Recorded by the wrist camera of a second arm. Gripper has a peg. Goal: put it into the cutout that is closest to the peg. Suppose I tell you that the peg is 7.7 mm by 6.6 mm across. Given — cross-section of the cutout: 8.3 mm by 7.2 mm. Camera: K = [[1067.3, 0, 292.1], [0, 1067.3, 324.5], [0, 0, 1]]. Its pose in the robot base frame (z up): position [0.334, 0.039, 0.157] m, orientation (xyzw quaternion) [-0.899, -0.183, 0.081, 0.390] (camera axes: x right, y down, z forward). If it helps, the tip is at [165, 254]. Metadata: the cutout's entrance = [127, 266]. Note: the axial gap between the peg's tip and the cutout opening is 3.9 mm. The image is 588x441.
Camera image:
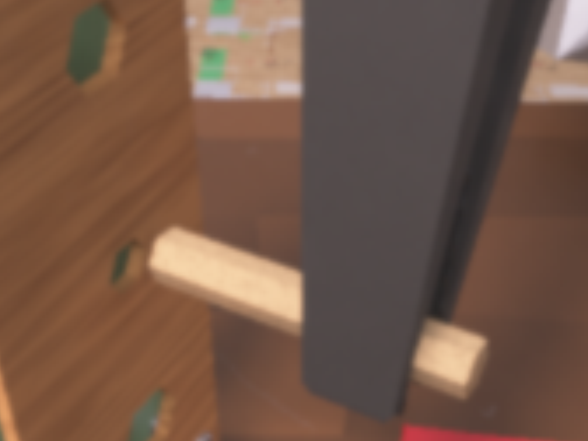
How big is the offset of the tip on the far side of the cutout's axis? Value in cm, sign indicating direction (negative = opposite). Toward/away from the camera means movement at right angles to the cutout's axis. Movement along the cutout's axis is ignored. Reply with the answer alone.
0.15

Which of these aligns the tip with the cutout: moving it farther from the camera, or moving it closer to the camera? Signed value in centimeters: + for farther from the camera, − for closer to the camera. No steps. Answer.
-0.15

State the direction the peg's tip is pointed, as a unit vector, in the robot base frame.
[-0.99, 0.11, 0.00]

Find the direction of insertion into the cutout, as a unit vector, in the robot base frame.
[-0.99, 0.11, 0.00]

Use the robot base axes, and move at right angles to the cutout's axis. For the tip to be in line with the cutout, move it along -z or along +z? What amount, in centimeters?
0.12 cm -z

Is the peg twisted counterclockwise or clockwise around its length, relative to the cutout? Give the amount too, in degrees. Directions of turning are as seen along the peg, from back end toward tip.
Can't tell exactly from this view: somewhere between 18 degrees clockwise and 11 degrees counterclockwise. I'd look again from closer, or from another side.
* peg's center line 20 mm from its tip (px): [293, 302]
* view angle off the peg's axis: 61 degrees
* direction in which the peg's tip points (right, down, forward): [-0.87, -0.33, 0.36]
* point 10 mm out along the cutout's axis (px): [189, 290]
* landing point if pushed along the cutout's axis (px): [141, 245]
